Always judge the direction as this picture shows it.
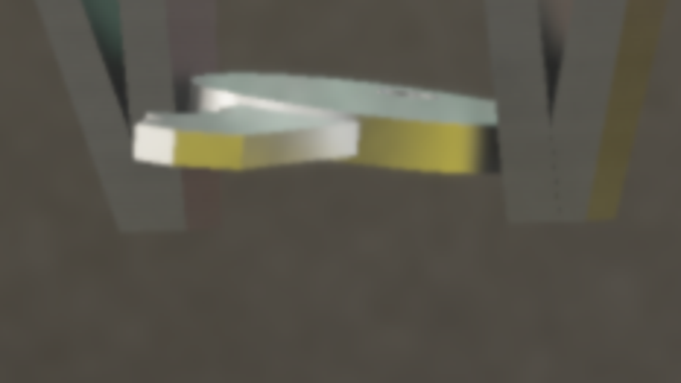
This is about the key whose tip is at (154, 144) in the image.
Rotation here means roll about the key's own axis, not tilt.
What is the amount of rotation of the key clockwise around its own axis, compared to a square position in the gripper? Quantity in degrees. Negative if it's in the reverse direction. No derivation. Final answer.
10.6
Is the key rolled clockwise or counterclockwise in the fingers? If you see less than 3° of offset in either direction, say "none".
Clockwise
